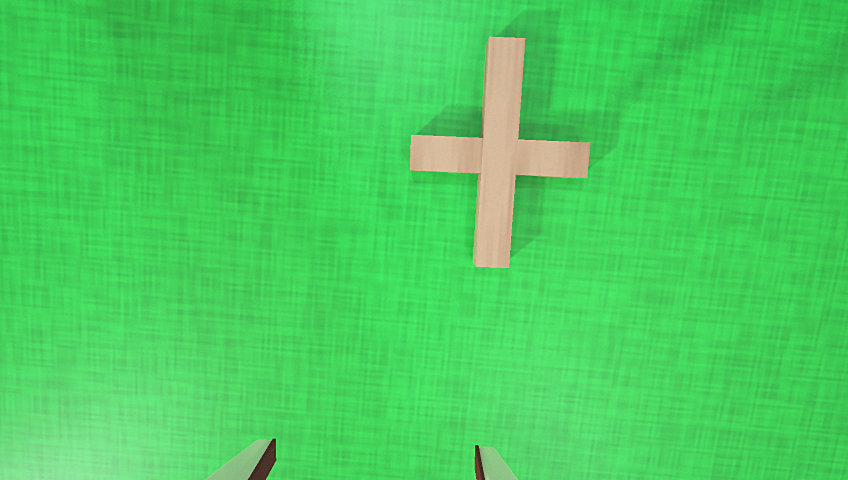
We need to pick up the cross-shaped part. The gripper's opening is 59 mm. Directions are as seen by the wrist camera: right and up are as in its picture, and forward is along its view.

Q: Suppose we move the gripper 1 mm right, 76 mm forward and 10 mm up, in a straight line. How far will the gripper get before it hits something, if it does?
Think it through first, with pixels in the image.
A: Path of the gripper's tip: (375, 452) to (395, 352)
Height above the table: 93 mm to 16 mm
Nothing is in the way.
Answer: All the way

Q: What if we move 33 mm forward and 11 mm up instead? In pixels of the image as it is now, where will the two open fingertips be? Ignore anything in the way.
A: (306, 377) and (464, 382)

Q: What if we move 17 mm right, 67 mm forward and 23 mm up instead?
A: (363, 327) and (494, 331)

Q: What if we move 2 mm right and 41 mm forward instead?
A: (317, 399) and (468, 404)
